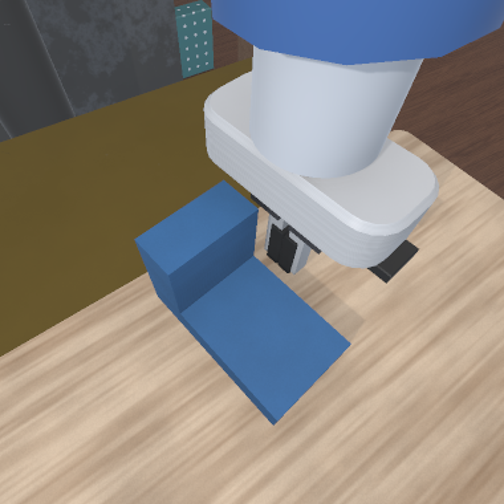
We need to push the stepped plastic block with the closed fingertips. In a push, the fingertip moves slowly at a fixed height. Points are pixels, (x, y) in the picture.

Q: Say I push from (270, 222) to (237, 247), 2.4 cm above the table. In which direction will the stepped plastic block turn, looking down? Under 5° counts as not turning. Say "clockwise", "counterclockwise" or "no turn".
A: counterclockwise
